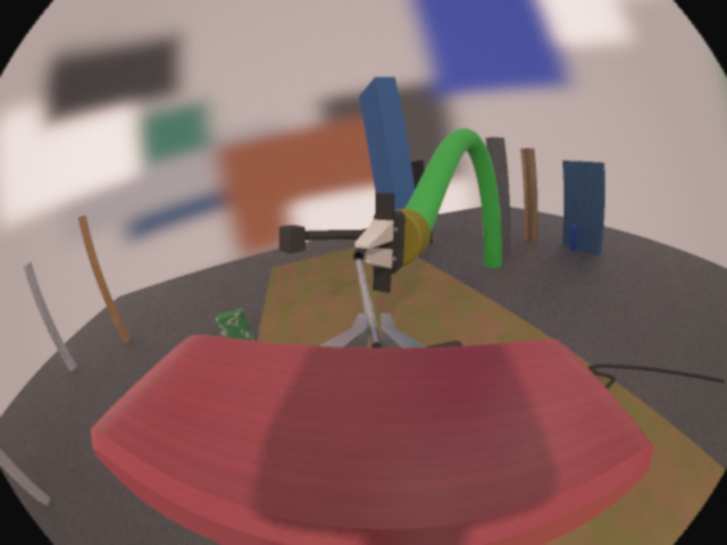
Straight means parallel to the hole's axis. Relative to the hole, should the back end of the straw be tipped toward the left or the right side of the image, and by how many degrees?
Toward the left side, 9 degrees
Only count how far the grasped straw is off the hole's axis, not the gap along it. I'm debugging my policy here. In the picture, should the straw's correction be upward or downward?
Upward
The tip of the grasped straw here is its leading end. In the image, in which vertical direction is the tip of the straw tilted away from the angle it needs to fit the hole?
Up
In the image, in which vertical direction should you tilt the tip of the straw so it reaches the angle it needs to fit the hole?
Down
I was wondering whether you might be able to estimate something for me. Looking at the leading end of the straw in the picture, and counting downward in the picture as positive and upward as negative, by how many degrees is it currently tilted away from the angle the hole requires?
-7°
